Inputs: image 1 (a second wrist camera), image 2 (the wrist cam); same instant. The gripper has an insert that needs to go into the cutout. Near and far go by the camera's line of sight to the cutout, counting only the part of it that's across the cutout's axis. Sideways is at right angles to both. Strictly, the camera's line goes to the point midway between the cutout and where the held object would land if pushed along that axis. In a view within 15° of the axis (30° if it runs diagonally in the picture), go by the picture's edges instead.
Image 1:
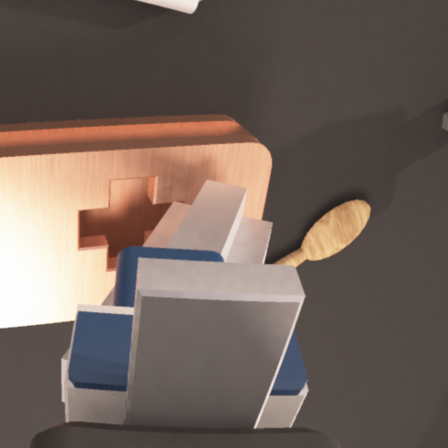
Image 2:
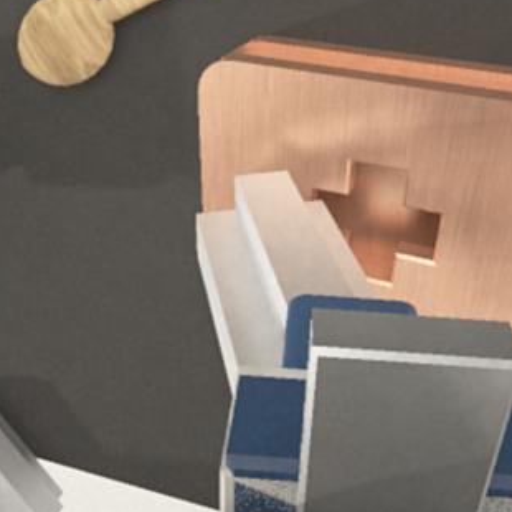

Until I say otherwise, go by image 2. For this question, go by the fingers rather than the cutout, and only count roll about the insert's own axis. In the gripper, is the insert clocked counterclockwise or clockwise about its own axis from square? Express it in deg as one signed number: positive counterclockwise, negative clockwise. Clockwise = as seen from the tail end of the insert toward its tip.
1
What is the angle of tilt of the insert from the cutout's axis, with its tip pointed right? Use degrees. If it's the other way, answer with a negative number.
-33
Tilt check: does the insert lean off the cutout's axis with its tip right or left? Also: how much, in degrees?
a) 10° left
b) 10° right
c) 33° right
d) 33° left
d
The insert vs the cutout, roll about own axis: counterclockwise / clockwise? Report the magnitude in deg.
Clockwise, 1°
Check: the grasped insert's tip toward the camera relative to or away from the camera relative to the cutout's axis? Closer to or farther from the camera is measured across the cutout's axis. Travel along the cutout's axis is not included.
Away
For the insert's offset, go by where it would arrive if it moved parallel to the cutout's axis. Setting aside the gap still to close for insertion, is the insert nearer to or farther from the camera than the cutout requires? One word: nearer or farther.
farther
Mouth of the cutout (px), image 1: [131, 226]
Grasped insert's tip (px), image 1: [219, 229]
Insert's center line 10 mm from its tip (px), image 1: [213, 243]
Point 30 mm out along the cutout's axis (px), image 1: [156, 279]
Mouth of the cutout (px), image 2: [371, 225]
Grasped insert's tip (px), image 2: [260, 227]
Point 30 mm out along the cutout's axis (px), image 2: [342, 287]
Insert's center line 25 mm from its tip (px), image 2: [283, 286]
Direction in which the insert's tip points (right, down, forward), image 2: [-0.26, -0.55, 0.79]
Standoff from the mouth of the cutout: 10 mm
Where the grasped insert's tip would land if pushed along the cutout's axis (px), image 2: [273, 210]
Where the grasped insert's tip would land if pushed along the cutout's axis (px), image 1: [208, 214]
